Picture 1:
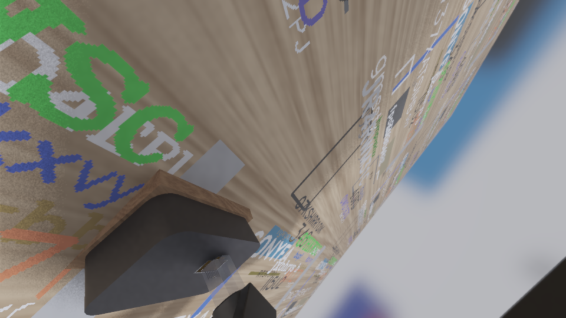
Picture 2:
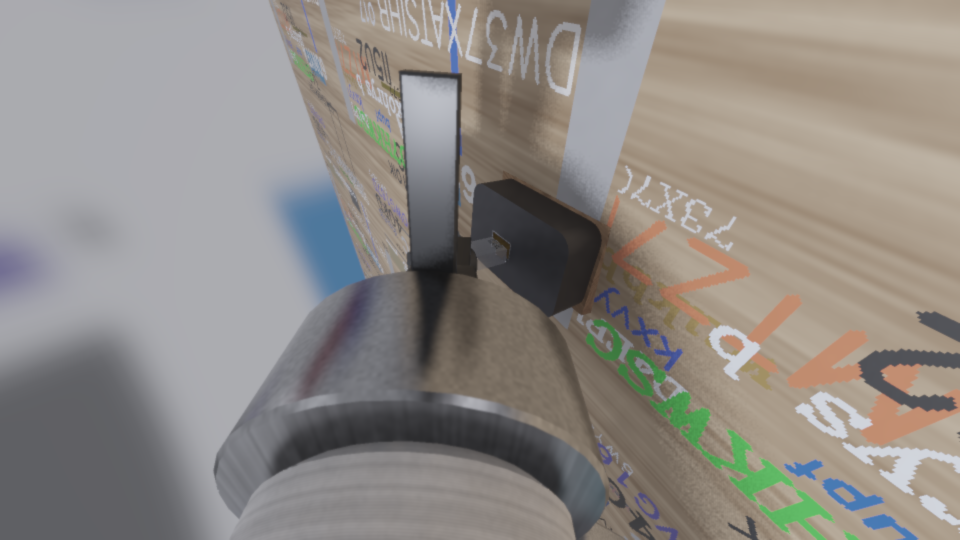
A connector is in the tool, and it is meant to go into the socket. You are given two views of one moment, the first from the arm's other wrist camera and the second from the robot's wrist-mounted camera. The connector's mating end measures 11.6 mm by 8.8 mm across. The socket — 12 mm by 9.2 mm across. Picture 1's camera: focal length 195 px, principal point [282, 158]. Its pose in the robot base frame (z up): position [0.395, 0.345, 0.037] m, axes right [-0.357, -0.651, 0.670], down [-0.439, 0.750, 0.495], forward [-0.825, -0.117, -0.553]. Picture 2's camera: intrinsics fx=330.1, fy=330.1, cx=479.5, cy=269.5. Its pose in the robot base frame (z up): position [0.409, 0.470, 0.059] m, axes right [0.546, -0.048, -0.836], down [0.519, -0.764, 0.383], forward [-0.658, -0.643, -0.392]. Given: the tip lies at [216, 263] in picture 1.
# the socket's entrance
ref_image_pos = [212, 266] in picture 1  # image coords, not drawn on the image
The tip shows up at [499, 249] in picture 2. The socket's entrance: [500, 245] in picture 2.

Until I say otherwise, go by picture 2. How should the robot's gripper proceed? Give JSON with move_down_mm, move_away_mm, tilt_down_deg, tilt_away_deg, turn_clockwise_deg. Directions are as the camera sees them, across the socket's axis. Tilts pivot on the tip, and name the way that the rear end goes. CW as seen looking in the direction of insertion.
{"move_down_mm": -1.6, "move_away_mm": -1.3, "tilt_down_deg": 1, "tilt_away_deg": -3, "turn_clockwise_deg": 2}
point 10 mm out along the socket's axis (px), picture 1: [221, 289]
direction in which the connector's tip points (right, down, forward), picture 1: [-0.59, -0.62, 0.52]
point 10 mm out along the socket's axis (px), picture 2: [480, 250]
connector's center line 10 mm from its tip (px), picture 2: [478, 254]
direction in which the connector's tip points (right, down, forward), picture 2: [0.86, -0.24, 0.44]
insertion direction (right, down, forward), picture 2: [0.83, -0.26, 0.48]
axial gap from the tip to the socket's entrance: 0 mm
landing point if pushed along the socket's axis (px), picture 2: [500, 249]
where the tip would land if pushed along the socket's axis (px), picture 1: [215, 262]
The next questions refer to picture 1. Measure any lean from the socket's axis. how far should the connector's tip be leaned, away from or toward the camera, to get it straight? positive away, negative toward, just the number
+2.3°
